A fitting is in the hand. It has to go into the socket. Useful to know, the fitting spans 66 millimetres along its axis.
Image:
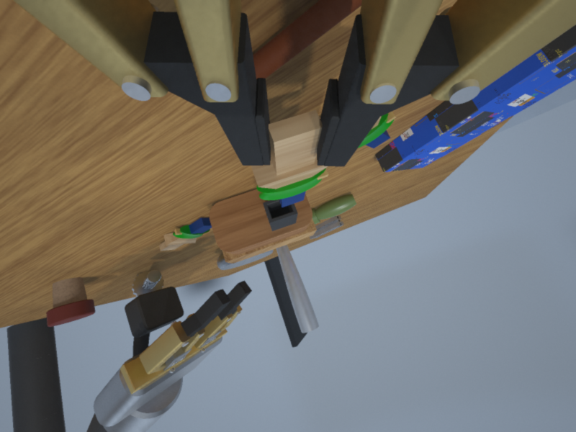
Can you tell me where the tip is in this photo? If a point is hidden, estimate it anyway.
(290, 197)
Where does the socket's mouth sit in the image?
(280, 208)
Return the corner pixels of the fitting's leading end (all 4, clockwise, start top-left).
(277, 195), (298, 188), (302, 200), (282, 207)
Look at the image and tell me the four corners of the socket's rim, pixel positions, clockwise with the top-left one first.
(267, 204), (288, 197), (293, 211), (271, 218)
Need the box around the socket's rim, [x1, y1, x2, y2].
[267, 197, 293, 218]
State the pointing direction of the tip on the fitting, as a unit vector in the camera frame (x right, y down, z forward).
[-0.01, 0.25, 0.97]
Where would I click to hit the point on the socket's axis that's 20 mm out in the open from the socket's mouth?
(279, 198)
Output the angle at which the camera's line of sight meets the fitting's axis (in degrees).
18
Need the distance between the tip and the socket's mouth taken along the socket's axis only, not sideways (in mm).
19
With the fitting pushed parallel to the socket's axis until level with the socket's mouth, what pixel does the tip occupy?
(289, 207)
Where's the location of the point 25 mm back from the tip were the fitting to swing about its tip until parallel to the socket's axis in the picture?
(291, 180)
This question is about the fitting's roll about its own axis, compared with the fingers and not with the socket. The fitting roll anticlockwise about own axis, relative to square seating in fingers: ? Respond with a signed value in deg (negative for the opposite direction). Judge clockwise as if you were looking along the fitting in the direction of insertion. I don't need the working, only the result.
20
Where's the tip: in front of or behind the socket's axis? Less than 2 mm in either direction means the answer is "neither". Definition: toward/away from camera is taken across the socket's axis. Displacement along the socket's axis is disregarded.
neither
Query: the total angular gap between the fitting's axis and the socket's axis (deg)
0
